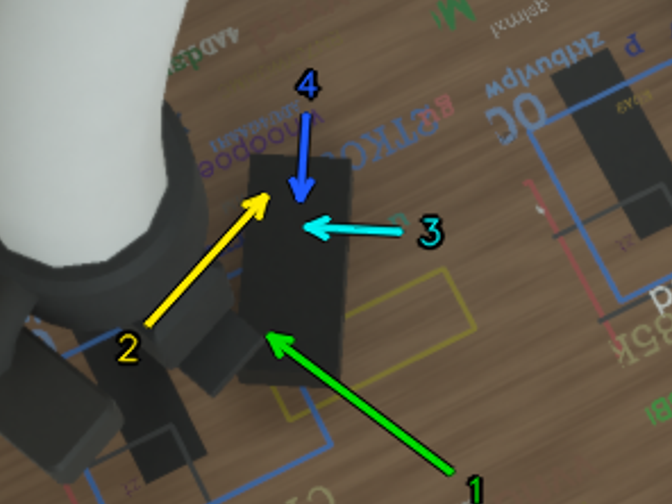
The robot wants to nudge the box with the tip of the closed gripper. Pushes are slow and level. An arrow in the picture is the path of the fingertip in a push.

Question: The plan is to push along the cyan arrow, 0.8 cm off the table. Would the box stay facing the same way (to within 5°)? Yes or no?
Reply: No
